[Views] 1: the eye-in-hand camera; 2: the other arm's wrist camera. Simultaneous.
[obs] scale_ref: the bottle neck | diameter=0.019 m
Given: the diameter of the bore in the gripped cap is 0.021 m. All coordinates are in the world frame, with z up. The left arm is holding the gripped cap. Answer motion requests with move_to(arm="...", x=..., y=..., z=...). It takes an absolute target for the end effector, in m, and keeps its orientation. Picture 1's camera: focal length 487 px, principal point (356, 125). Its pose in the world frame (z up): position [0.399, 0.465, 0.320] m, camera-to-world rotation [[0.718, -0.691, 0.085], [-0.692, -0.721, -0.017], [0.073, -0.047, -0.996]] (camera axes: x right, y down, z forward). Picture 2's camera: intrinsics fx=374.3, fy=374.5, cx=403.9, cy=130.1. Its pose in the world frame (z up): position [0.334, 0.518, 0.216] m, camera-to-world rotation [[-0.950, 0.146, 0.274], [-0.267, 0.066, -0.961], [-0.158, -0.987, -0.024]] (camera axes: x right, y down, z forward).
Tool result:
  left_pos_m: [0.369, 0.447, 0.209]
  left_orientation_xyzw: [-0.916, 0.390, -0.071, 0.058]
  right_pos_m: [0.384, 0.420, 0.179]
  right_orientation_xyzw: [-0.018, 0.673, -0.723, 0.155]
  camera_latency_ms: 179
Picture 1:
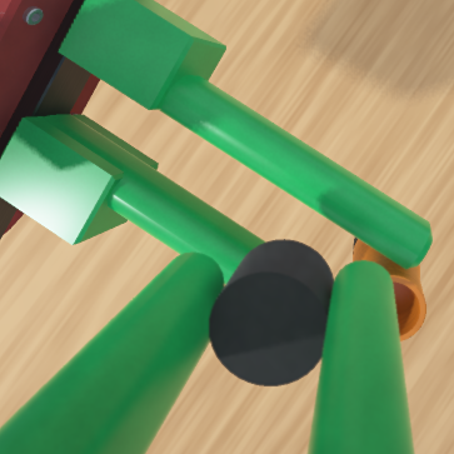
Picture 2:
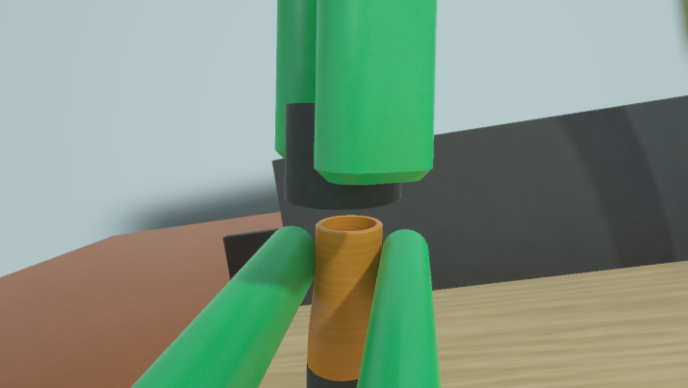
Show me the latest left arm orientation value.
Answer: [-0.916, 0.390, -0.071, 0.058]
